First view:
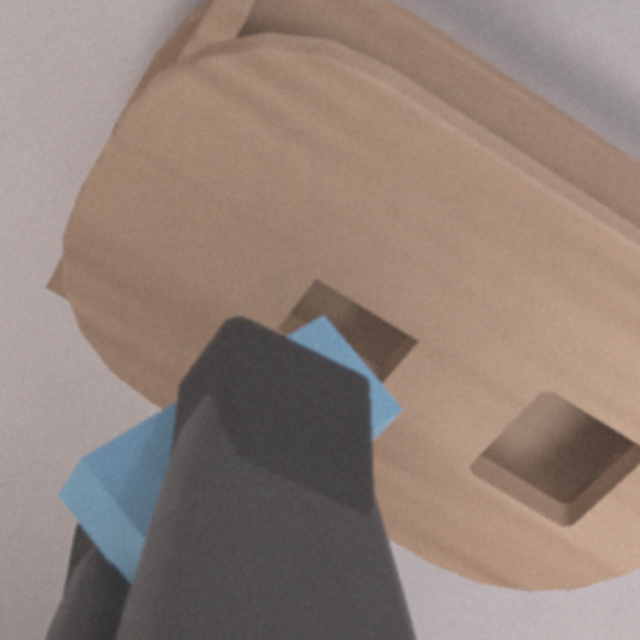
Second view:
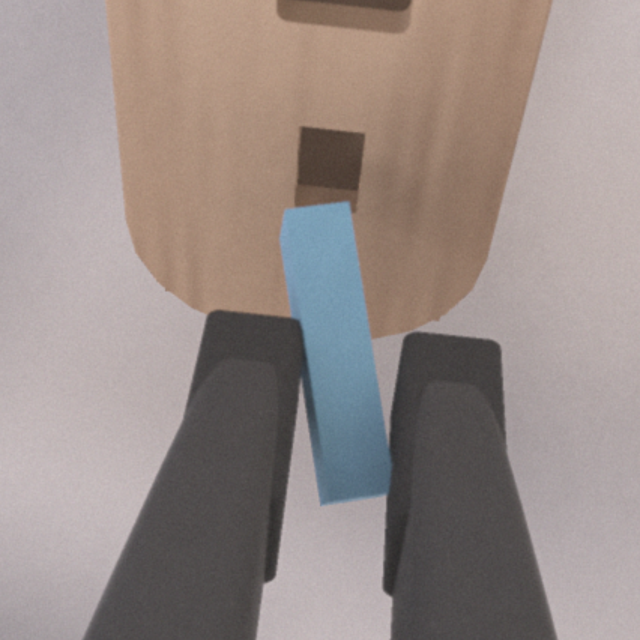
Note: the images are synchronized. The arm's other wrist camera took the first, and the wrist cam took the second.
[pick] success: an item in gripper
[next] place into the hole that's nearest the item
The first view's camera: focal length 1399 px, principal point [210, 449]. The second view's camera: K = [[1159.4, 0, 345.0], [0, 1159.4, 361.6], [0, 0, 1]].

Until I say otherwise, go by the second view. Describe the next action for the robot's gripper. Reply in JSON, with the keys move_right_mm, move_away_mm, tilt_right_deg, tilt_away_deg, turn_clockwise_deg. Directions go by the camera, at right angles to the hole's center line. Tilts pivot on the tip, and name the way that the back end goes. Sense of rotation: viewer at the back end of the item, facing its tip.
{"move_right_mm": 1.0, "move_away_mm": 0.4, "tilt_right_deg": -16, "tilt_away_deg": -30, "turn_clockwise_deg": 0}
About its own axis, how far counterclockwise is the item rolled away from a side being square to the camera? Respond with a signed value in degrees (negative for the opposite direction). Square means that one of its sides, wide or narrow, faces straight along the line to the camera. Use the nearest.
-7
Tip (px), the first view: [347, 380]
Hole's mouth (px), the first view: [347, 335]
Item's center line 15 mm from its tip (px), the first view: [234, 452]
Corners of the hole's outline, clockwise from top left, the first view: [316, 278], [419, 341], [377, 389], [277, 329]
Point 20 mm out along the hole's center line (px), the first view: [321, 465]
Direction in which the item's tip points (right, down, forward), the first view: [0.70, -0.44, 0.57]
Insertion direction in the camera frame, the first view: [0.19, -0.61, 0.77]
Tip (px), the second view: [312, 221]
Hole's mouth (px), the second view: [328, 171]
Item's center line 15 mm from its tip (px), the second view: [334, 361]
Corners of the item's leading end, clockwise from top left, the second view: [284, 209], [348, 201], [338, 231], [279, 238]
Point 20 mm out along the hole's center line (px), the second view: [311, 307]
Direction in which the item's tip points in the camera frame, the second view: [-0.15, -0.98, 0.14]
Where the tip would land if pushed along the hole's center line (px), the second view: [319, 167]
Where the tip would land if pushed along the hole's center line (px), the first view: [356, 330]
